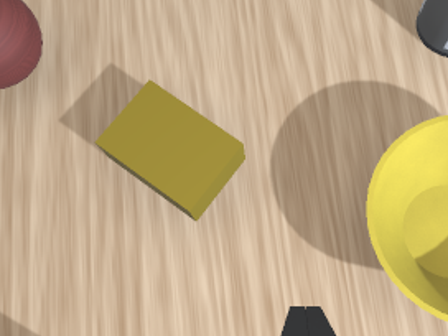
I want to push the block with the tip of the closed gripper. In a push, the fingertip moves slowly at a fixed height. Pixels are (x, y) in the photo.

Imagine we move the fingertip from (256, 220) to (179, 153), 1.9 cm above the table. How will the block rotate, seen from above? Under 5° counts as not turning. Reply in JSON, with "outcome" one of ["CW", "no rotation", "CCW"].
{"outcome": "no rotation"}
